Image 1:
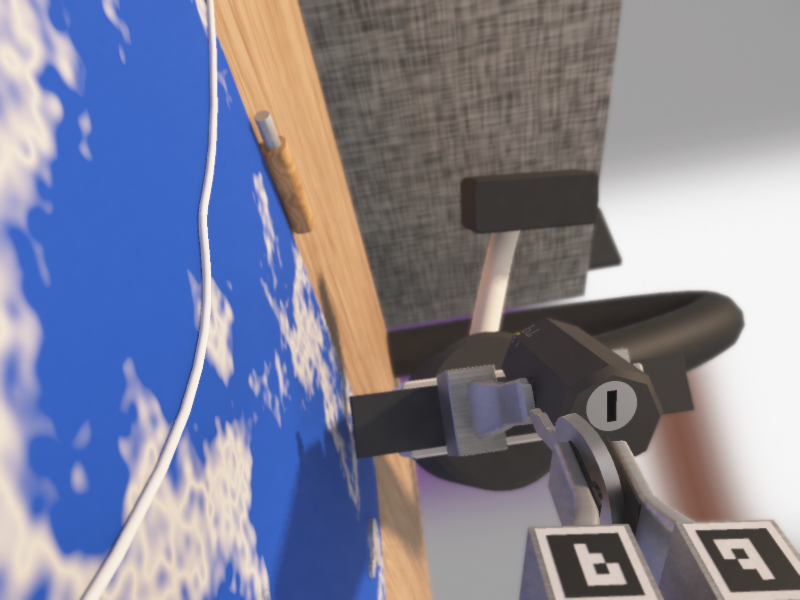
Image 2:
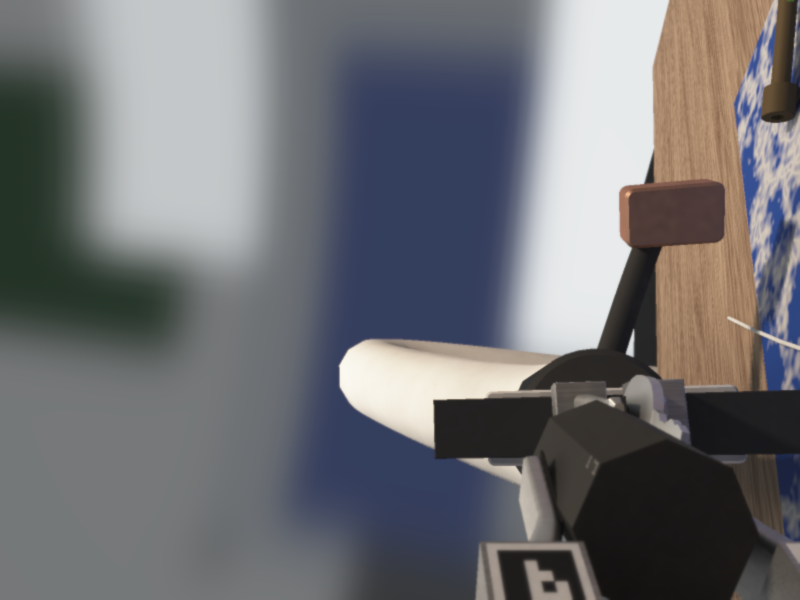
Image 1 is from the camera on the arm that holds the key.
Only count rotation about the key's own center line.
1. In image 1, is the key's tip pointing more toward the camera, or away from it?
away
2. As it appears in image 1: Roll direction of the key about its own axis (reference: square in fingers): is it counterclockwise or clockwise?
counterclockwise
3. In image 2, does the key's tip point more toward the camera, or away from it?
toward
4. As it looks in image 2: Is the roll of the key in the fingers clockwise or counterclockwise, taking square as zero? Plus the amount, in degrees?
14.0 degrees clockwise
